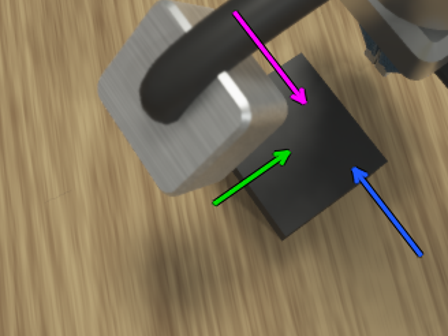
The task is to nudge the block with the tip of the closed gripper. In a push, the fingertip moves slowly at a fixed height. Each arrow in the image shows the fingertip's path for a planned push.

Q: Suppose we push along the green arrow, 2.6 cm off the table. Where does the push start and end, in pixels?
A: From (215, 203) to (287, 152)

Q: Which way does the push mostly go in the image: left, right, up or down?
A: right

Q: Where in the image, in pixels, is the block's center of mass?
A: (291, 150)

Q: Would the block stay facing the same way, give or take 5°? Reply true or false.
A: true
